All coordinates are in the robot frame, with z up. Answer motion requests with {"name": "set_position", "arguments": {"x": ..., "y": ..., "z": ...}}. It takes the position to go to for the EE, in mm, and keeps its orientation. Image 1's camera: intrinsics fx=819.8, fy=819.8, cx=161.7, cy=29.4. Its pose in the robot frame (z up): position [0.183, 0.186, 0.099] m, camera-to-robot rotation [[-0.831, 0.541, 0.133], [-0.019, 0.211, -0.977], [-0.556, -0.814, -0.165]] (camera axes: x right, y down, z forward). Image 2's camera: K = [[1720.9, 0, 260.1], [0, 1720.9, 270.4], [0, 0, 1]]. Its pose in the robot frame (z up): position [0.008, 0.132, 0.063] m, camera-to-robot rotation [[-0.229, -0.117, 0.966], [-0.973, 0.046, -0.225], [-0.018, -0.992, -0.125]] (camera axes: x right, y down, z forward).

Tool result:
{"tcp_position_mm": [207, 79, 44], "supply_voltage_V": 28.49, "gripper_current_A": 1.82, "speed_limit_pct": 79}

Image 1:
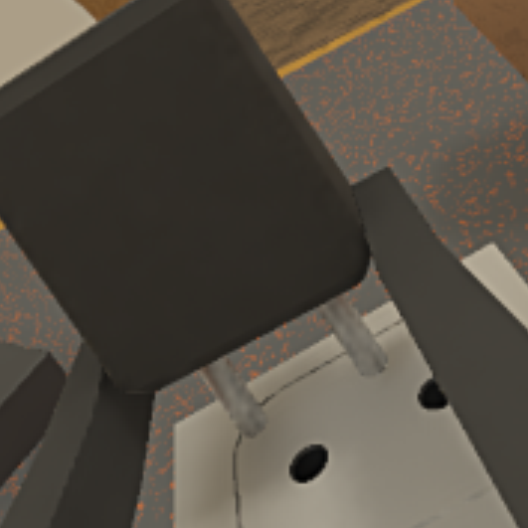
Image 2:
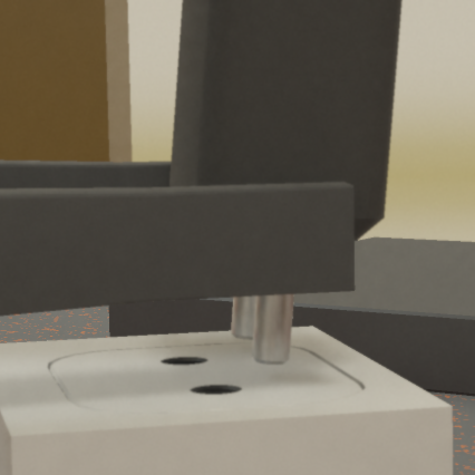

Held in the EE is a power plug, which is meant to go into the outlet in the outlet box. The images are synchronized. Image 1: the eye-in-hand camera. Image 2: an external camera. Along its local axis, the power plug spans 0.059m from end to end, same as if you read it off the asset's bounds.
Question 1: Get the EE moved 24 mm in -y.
{"name": "set_position", "arguments": {"x": 207, "y": 55, "z": 44}}

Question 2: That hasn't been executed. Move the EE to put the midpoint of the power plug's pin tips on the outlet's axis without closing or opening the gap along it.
{"name": "set_position", "arguments": {"x": 201, "y": 87, "z": 44}}
